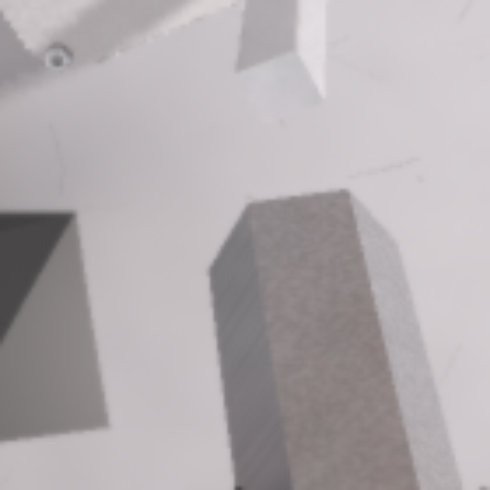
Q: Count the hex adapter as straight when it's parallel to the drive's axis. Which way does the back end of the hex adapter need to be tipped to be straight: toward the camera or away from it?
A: The back end needs to be tipped toward the camera.
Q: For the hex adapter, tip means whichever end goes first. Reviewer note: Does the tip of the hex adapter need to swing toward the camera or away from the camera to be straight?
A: The tip needs to swing 3° away from the camera.
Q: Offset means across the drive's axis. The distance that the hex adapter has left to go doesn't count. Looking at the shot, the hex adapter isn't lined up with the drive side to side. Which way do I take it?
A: Left
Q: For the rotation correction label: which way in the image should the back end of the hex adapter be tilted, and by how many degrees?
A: Left, 9°
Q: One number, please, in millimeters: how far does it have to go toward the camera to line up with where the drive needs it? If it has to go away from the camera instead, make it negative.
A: +3.3 mm
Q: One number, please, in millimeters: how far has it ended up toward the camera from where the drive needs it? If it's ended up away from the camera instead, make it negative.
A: -3.3 mm
